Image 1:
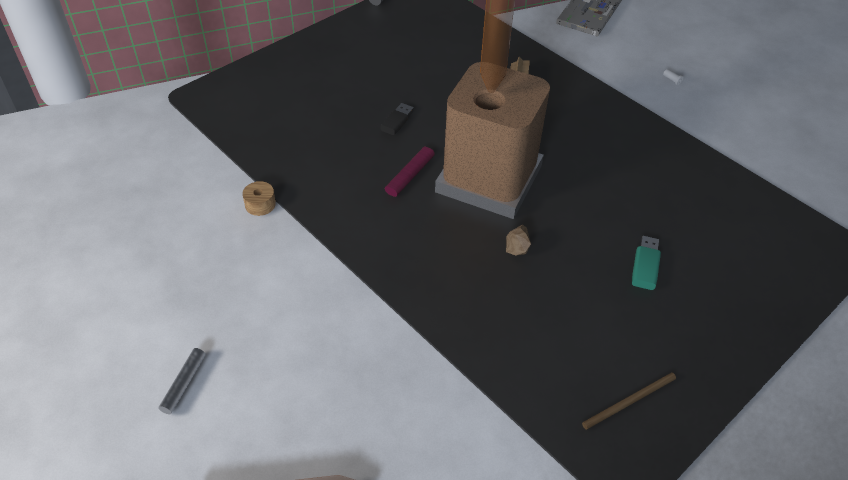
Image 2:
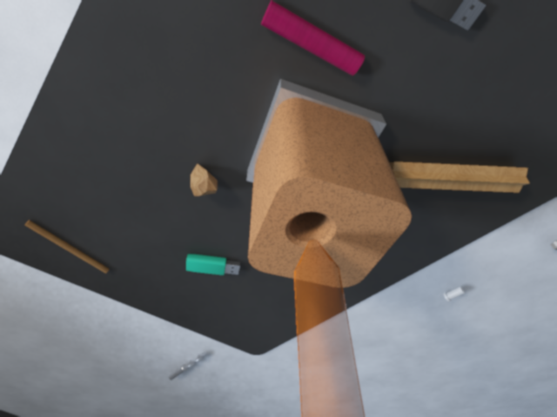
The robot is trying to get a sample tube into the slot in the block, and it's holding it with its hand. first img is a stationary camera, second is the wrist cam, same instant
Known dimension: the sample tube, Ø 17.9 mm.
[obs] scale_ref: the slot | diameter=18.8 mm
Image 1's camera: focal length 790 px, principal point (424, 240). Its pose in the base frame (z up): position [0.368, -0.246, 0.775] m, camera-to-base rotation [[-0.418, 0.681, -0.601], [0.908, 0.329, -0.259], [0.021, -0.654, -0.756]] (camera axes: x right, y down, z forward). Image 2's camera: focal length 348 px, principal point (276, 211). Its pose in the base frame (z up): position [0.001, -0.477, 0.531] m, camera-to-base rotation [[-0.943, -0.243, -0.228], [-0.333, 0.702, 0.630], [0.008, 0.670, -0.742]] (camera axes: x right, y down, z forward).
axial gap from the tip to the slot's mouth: 7.0 mm
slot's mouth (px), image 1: (489, 99)
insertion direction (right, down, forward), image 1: [-0.02, 0.65, 0.76]
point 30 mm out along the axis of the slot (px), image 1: (493, 64)
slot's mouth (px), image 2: (310, 230)
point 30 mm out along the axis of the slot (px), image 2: (316, 286)
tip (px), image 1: (491, 90)
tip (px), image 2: (313, 243)
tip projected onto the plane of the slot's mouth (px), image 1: (490, 98)
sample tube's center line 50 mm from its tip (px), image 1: (497, 29)

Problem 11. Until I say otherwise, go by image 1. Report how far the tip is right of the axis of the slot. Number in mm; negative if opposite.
0.7

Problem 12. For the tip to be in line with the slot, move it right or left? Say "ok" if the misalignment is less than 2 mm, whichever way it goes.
ok
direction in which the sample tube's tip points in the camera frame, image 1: [-0.02, 0.65, 0.76]
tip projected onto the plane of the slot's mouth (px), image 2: (312, 231)
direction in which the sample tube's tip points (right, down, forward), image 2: [0.00, -0.67, 0.74]
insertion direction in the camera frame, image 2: [-0.01, -0.67, 0.74]

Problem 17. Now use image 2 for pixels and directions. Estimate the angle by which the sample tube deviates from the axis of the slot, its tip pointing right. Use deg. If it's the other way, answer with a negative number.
0
